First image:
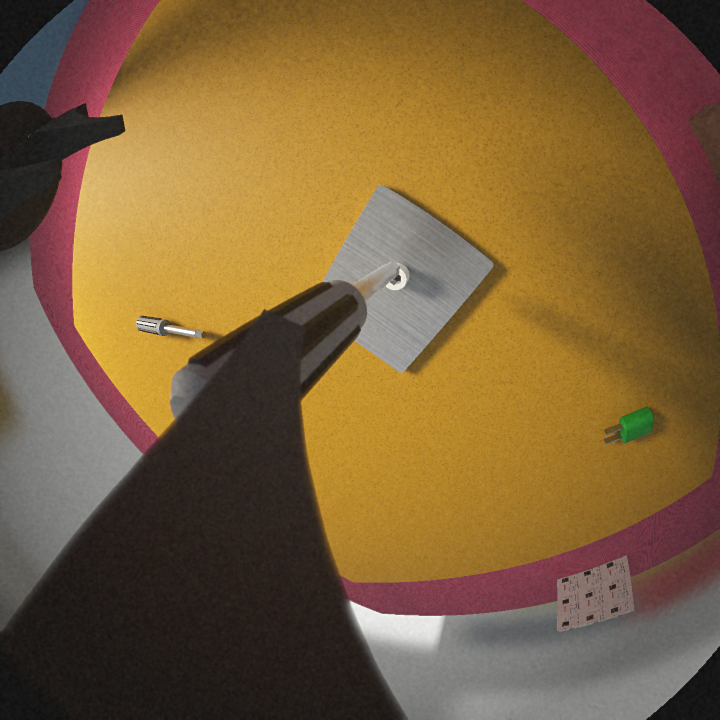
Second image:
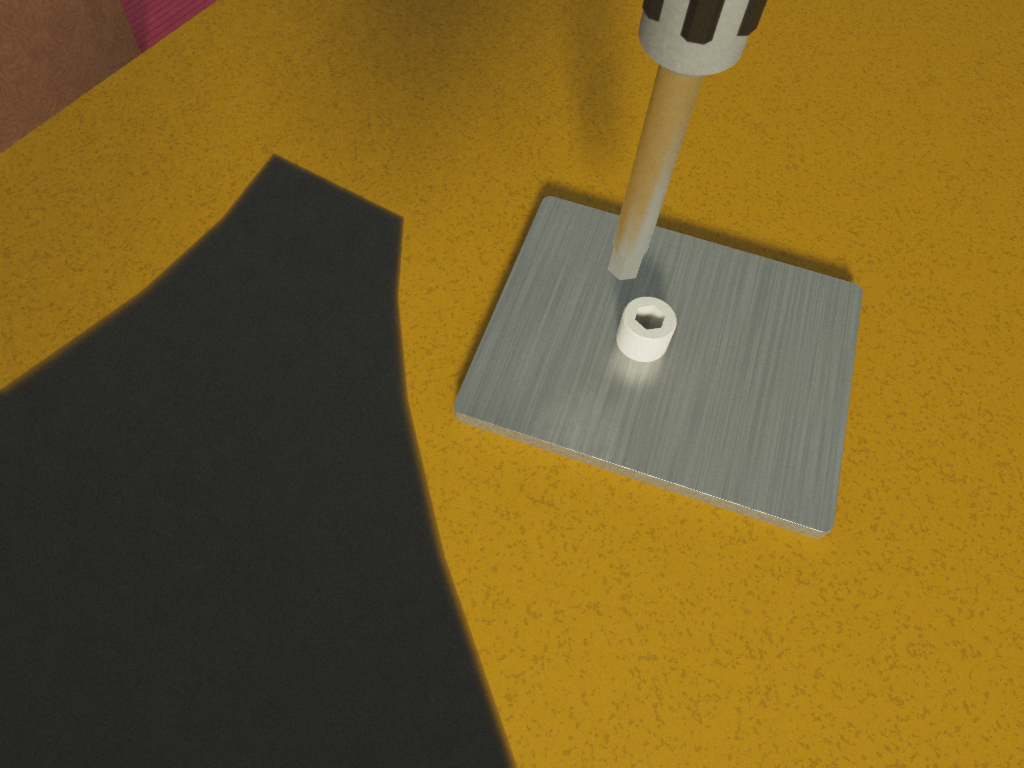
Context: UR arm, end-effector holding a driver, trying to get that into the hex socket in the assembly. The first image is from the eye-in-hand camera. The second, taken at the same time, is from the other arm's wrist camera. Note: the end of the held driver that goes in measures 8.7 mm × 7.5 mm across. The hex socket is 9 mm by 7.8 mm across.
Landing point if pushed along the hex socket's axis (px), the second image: (610, 315)
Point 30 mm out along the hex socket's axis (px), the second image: (675, 247)
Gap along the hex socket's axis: 21 mm
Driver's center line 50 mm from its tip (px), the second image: (666, 120)
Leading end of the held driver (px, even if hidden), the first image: (393, 268)
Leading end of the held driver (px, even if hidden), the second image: (623, 268)
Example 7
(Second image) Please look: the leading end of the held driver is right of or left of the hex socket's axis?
Left
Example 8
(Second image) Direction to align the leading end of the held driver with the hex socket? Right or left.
Right
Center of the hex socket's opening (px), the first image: (394, 278)
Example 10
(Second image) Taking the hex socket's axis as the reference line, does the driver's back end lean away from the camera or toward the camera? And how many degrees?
Toward, 3 deg
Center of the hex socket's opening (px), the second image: (650, 317)
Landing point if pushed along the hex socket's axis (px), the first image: (399, 261)
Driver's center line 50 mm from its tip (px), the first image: (360, 292)
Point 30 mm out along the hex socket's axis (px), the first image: (383, 292)
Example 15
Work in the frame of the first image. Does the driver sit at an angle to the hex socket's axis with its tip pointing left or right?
Right
